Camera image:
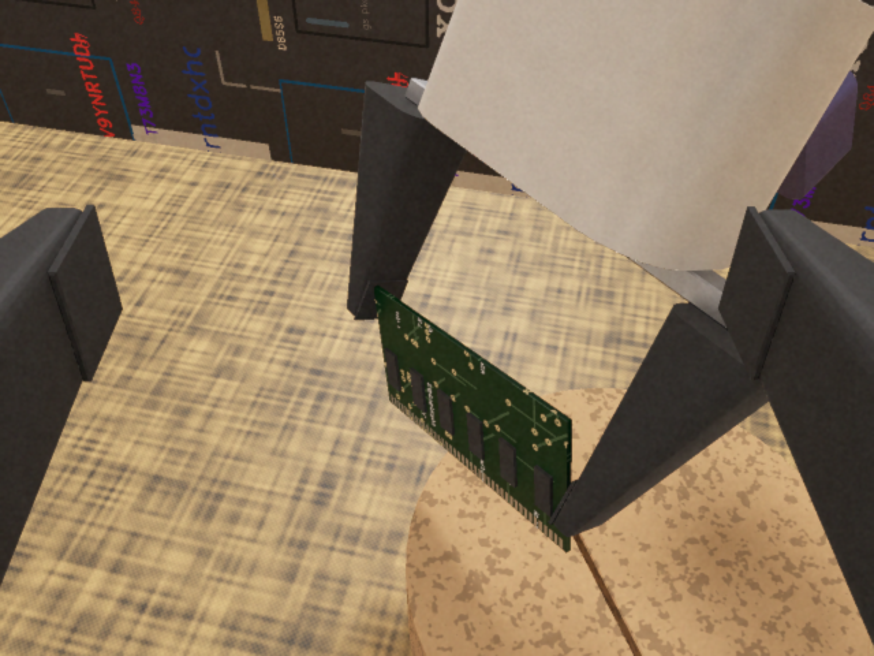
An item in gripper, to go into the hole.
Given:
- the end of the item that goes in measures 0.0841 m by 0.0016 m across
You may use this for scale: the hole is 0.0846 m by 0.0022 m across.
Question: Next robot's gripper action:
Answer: Tilt the item's back end 7° right and 11° to the near side, pivoting on its lower end. Twist it 18° clockwise, as seen from its back end. Shift the item 40.0 mm right and 12.1 mm to the near side. Then guide it straight in.
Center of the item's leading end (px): [469, 467]
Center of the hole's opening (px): [592, 567]
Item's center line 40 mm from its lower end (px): [460, 357]
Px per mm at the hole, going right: 3.4
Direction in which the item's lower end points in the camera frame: [0.08, 0.83, 0.55]
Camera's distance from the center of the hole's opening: 26.5 cm
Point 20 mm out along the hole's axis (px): [602, 531]
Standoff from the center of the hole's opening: 22.5 mm
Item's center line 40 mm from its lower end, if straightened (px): [473, 378]
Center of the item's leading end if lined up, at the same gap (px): [603, 526]
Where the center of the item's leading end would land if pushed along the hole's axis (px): [467, 509]
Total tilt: 13°
